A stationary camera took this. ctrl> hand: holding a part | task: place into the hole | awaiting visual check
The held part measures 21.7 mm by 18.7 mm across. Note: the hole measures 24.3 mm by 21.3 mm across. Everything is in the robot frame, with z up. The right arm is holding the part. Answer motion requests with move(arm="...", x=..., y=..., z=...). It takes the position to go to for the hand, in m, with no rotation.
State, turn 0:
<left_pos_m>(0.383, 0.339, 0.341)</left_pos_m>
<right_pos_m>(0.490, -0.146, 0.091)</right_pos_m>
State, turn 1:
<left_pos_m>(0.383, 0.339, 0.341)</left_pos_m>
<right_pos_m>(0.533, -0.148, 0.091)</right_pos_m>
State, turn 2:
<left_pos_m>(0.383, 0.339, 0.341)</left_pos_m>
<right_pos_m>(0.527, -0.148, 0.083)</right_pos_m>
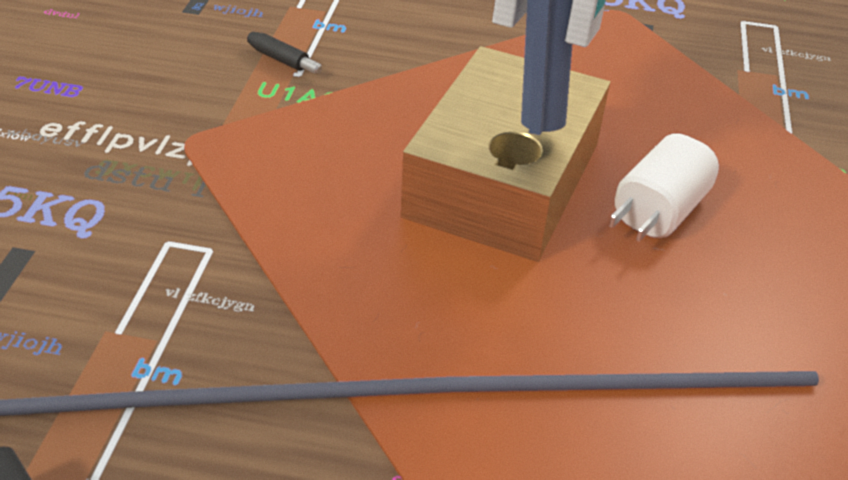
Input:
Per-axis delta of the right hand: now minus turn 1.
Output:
(-0.006, 0.000, -0.008)

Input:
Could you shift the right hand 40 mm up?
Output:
move(arm="right", x=0.527, y=-0.148, z=0.123)

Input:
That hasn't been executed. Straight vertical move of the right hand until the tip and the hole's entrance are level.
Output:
move(arm="right", x=0.527, y=-0.148, z=0.075)
